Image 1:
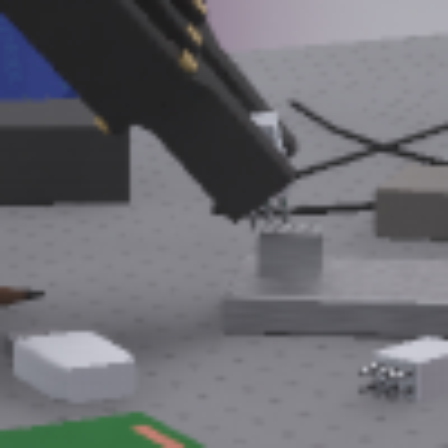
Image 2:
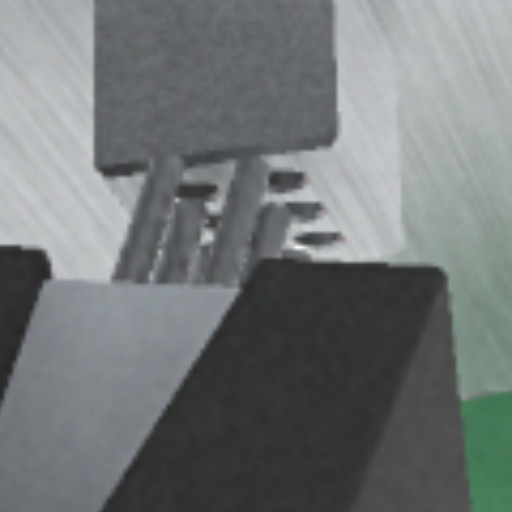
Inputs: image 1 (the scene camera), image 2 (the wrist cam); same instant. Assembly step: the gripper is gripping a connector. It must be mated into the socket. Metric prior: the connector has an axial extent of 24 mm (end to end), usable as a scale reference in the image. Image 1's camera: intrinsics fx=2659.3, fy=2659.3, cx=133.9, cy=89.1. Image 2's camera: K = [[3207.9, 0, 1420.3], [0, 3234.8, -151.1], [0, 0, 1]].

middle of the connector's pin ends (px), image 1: [270, 222]
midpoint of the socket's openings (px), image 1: [290, 229]
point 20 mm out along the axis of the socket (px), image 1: [290, 138]
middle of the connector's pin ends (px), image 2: [234, 209]
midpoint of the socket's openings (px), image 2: [256, 218]
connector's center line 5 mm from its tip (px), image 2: [201, 316]
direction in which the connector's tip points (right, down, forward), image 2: [0.04, -0.79, 0.62]
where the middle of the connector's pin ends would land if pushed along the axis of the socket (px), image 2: [233, 178]
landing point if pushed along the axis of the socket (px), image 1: [270, 228]

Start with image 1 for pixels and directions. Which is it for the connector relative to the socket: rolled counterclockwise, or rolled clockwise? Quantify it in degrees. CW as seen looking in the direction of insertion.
2 degrees counterclockwise

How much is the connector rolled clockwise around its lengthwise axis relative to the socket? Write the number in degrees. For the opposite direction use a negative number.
-2

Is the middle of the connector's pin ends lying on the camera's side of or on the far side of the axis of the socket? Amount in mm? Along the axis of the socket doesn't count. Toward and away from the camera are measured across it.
0.5 mm to the far side

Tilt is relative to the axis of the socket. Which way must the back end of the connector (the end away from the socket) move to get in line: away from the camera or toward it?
Away from the camera

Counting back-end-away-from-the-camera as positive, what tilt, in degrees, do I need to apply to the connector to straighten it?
13 degrees

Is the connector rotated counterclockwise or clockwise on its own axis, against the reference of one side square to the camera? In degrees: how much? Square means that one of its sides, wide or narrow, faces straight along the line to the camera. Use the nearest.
Unclear from this view: probably between 43 degrees clockwise and 11 degrees counterclockwise. I'd look again from closer, or from another side.

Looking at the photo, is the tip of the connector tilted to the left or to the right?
To the right.

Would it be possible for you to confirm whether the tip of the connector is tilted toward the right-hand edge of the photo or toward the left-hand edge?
It is tilted toward the right-hand edge.
